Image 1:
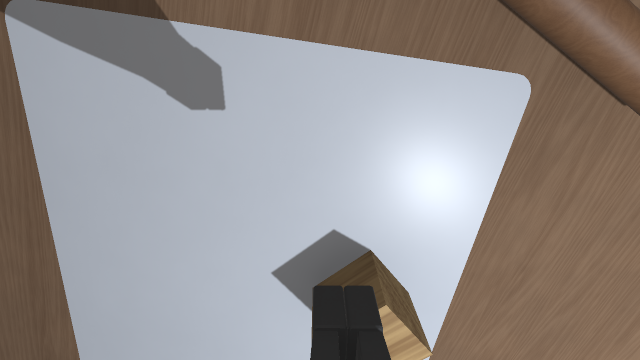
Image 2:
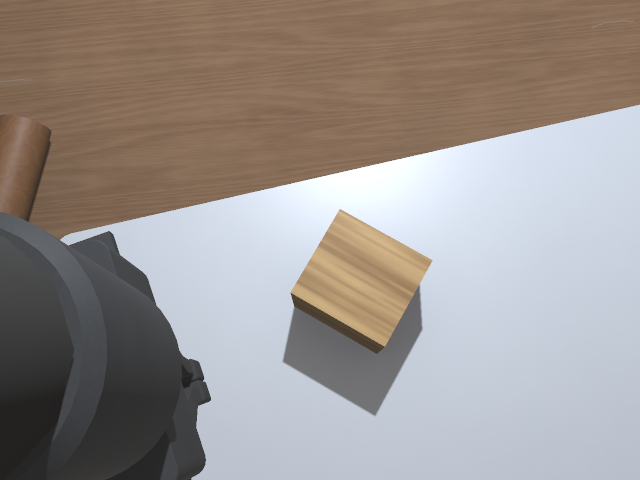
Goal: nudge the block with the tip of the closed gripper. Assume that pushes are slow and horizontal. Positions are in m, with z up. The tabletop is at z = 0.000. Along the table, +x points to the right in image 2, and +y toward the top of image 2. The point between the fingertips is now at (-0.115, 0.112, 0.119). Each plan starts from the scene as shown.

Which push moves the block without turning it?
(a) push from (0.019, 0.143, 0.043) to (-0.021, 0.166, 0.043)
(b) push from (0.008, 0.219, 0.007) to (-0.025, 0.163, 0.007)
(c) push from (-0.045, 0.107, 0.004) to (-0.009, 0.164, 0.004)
(a)
